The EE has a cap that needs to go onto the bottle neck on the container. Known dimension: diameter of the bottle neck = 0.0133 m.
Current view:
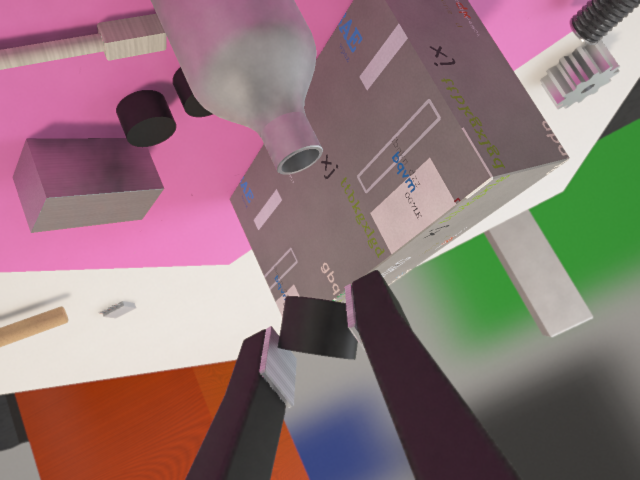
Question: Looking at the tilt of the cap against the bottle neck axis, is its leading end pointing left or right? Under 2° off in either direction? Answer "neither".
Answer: right
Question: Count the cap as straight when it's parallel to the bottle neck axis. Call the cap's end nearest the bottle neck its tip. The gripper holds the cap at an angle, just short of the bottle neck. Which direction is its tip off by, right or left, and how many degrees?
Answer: Right, 34 degrees
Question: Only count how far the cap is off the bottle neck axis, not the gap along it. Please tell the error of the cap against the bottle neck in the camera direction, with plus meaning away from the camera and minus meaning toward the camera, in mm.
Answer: +1.1 mm
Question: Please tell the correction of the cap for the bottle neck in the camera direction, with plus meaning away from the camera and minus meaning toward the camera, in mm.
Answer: -1.1 mm
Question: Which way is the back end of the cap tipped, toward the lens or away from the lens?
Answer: Away from the lens
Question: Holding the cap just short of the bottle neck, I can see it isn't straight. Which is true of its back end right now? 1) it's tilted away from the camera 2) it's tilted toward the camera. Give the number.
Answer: 1
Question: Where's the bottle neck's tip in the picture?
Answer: [300, 161]
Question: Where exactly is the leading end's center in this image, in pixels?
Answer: [323, 301]
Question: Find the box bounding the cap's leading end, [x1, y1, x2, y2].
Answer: [285, 295, 362, 307]
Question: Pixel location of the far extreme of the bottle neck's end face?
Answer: [303, 170]
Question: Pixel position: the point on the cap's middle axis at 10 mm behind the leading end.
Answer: [318, 342]
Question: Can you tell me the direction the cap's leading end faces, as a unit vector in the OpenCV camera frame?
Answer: [0.15, -0.97, 0.17]
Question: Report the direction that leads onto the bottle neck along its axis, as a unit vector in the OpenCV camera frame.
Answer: [-0.42, -0.87, 0.25]
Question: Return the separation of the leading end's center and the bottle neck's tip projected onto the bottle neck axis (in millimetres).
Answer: 36.0 mm
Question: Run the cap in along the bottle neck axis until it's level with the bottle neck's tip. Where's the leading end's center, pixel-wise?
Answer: [266, 179]
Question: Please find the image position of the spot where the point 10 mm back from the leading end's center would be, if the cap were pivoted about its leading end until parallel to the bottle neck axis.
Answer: [341, 338]
